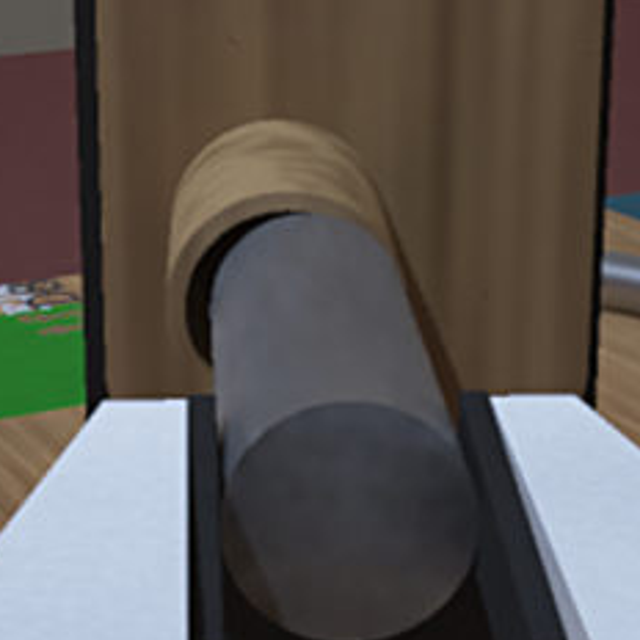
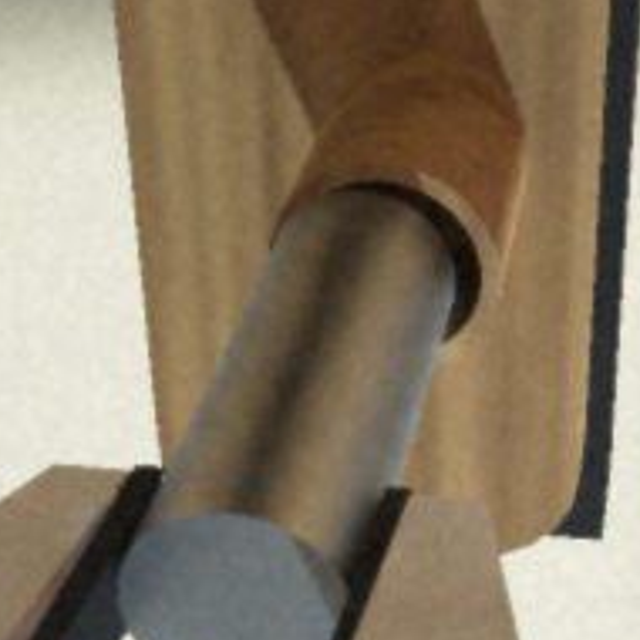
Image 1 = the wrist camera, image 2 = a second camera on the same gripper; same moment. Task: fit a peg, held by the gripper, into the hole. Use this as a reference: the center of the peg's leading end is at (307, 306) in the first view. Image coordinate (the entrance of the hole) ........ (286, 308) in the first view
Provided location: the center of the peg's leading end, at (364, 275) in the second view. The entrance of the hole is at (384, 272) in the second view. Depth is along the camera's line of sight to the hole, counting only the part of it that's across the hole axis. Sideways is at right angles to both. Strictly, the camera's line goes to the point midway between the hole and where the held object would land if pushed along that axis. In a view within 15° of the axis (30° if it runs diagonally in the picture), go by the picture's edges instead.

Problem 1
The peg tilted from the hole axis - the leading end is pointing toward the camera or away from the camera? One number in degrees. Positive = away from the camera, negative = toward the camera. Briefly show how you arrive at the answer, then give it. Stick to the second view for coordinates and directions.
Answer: Leading end at (364, 275)
30 mm back along its center line: (284, 483)
If it were straight, that would be at (289, 475)
The difference has a component of 9.0 px away from the camera
At about 12.09 px/mm, that's 9.0 / 12.09 = 0.7 mm
Its rear end leans asin(0.7 / 30) = 1° that way, so its leading end points toward the camera
Final answer: -1
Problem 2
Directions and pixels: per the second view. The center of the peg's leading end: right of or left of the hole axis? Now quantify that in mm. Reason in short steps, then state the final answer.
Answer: Leading end at (364, 275), hole at (384, 272)
Gap along the axis ≈ 0.3 mm
Pushed straight in, it lands at (364, 273)
Its miss has a component of 18.4 px left
Scale that way ≈ 12.61 px/mm
Offset = 18.4 / 12.61 = 1.5 mm
Final answer: Left, 1.5 mm
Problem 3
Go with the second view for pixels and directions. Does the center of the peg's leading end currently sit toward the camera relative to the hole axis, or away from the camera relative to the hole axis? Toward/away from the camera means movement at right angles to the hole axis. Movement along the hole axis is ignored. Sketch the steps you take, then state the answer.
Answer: The second view: leading end at (364, 275), hole at (384, 272)
The first view: leading end at (307, 306), hole at (286, 308)
Let g be the gap along the axis, d the offset away from the second view's camera, and s the offset to the right in the second view
s ≈ -1.5 mm
In the second view it looks 0.8 mm out along the axis: 0.47 g + 0.88 d + 0.01 s = 0.8
In the first view it looks 0.0 mm out along the axis: 0.3 g - 0.87 d - 0.39 s = 0.0
Solving: g = 0.3 mm, d = 0.8 mm
Final answer: Away
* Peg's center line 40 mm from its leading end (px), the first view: (344, 497)
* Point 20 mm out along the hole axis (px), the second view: (340, 397)
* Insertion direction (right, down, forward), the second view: [0.05, -0.58, 0.81]
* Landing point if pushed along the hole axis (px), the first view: (307, 305)
